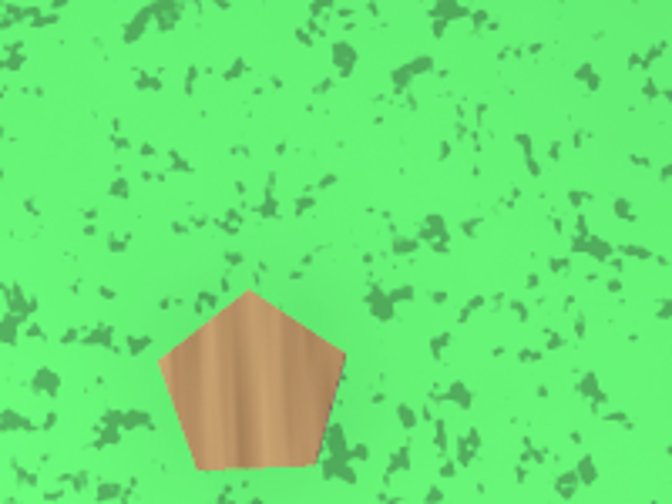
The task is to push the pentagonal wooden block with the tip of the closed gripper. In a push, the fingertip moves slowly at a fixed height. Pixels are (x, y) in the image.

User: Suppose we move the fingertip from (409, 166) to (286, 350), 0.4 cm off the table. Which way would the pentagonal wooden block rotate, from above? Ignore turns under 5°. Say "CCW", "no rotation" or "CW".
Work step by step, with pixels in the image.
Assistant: In the image, it goes mostly down.
The center of mass is at (255, 389).
The push's line passes through the center of mass.
Pushing down, through the center of mass, slides it with almost no turn.
Answer: no rotation
